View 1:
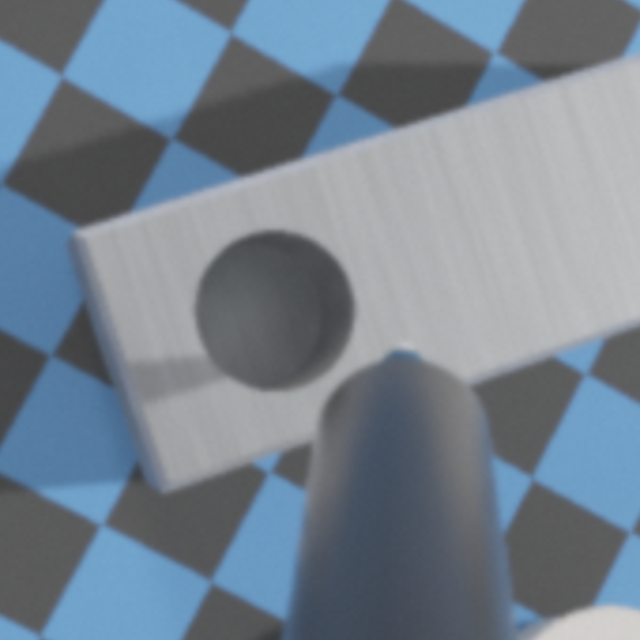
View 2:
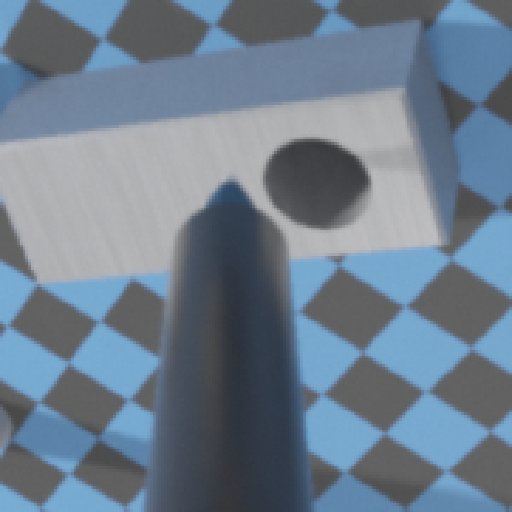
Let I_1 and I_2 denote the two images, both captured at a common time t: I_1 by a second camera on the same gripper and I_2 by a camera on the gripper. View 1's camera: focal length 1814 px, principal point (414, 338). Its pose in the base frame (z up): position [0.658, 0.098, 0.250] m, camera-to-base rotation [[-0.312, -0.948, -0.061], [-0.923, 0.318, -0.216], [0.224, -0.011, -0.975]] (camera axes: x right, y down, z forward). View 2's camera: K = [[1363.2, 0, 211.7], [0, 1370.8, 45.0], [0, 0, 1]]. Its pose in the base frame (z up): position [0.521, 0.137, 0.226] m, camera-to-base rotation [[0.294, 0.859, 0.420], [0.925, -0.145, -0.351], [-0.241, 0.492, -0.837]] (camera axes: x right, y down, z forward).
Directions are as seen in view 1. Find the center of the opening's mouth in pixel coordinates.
(275, 310)

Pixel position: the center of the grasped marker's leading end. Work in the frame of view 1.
(403, 349)

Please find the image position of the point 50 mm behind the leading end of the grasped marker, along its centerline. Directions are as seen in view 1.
(402, 491)

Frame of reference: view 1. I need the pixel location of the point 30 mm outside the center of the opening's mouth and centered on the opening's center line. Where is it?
(317, 303)

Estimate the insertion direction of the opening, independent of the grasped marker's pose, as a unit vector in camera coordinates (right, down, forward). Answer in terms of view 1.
[-0.22, 0.01, 0.97]

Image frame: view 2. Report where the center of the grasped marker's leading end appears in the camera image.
(230, 177)

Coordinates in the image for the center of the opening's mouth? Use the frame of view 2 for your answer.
(317, 184)

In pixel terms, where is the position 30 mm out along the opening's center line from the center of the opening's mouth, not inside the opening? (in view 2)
(285, 290)

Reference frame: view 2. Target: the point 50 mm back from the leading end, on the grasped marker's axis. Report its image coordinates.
(229, 300)

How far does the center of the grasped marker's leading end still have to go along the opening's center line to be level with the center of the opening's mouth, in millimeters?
9 mm

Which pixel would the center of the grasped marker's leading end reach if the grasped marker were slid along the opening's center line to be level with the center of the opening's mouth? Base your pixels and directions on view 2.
(241, 150)

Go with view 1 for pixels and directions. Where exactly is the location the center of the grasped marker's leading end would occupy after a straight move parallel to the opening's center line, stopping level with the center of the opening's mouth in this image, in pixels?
(388, 350)

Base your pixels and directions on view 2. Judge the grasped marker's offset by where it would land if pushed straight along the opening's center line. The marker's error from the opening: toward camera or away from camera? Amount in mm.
Toward camera, 1 mm.

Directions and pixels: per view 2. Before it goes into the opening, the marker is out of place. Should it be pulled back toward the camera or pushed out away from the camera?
Pushed out

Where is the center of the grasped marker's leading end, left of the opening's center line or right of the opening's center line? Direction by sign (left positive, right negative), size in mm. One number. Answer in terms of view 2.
15

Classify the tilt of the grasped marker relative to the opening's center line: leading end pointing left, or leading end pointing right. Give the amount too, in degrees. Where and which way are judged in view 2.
left, 8.2 degrees

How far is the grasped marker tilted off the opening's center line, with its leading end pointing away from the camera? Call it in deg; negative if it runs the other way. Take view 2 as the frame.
18.7

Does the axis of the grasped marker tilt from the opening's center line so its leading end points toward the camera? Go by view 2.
no
